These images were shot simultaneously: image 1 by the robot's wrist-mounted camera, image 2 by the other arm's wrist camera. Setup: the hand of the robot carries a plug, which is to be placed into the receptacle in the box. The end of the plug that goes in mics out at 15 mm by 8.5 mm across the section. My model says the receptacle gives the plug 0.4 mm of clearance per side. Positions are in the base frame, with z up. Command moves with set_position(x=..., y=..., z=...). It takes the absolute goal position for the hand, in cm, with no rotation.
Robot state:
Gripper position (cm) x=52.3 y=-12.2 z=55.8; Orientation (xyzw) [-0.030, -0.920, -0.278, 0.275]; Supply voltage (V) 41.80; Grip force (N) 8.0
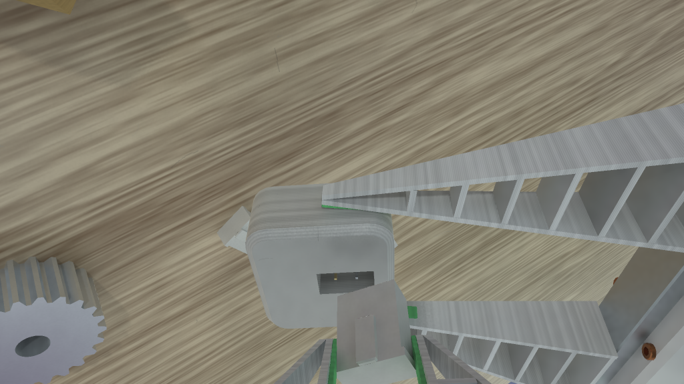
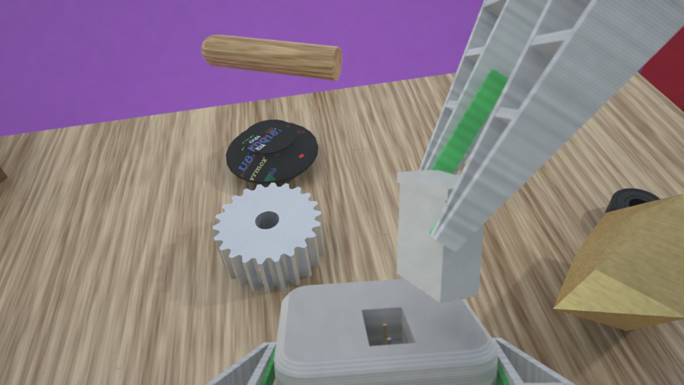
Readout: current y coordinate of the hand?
-12.2 cm
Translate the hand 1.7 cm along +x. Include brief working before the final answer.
Now at x=52.3 y=-12.2 z=55.8
Move by x=1.7 y=0.0 z=0.0
x: 52.3 + 1.7 = 54.0
y: -12.2 + 0.0 = -12.2
z: 55.8 + 0.0 = 55.8
Final answer: set_position(x=54.0, y=-12.2, z=55.8)
